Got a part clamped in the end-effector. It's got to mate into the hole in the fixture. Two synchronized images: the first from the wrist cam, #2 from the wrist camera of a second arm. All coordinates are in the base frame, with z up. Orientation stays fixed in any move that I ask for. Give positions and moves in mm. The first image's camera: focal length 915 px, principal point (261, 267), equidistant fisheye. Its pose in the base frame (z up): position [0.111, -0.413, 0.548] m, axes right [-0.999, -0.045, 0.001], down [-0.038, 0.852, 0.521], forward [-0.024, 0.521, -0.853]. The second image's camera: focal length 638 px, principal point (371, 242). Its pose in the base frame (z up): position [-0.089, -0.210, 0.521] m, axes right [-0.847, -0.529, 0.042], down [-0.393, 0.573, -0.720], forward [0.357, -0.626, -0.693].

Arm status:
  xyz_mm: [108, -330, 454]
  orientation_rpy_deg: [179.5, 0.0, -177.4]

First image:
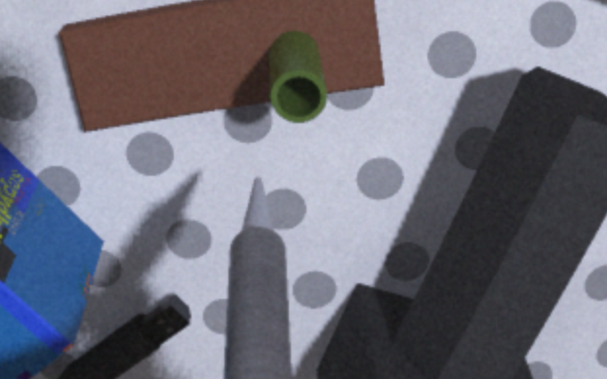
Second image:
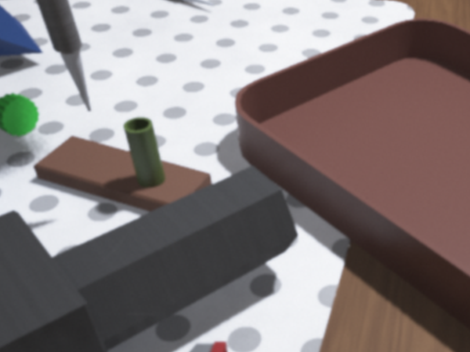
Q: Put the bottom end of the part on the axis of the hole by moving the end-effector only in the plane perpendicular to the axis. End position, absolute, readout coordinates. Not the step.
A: [100, -344, 454]
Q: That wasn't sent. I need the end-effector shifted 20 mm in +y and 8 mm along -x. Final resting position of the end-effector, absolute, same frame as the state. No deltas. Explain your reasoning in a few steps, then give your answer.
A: Now at [108, -330, 454]
Move by [-8, 20, 0]
x: 108 - 8 = 100
y: -330 + 20 = -310
z: 454 + 0 = 454
Final answer: [100, -310, 454]
